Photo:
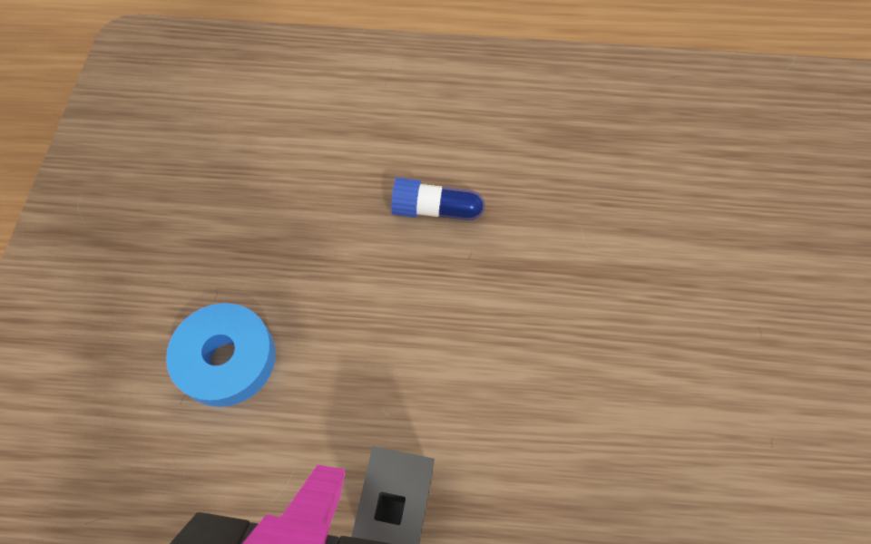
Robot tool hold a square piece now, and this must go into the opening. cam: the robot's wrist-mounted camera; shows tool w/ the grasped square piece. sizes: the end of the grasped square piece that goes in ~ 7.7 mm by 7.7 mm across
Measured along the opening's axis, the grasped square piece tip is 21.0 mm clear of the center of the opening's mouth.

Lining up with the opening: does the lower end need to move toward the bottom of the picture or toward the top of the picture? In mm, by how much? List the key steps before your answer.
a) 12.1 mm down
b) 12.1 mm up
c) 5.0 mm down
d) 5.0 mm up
Lower end at [328, 481], opening at [389, 508]
Gap along the axis ≈ 21.0 mm
Pushed straight in, it lands at [338, 490]
Its miss has a component of 18.2 px toward the top of the picture
Scale that way ≈ 3.66 px/mm
Offset = 18.2 / 3.66 = 5.0 mm
So: c
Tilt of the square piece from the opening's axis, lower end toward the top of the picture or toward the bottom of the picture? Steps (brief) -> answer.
Lower end at [328, 481]
30 mm back along its center line: [312, 512]
If it were straight, that would be at [308, 466]
The difference has a component of 45.4 px toward the bottom of the picture
At about 5.0 px/mm, that's 45.4 / 5.0 = 9.1 mm
Its back end leans asin(9.1 / 30) = 18° that way, so its lower end points toward the top of the picture
So: up
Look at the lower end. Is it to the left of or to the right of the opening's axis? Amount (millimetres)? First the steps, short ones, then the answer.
Lower end at [328, 481], opening at [389, 508]
Gap along the axis ≈ 21.0 mm
Pushed straight in, it lands at [338, 490]
Its miss has a component of 52.3 px to the left
Scale that way ≈ 3.45 px/mm
Offset = 52.3 / 3.45 = 15.2 mm
So: 15.2 mm left
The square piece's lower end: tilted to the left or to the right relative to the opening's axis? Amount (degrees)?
3 degrees left
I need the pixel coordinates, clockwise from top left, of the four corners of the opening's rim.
[379, 491], [406, 496], [400, 525], [373, 519]
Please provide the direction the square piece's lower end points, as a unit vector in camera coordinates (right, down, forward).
[-0.06, 0.13, 0.99]
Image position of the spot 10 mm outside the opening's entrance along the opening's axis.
[388, 505]
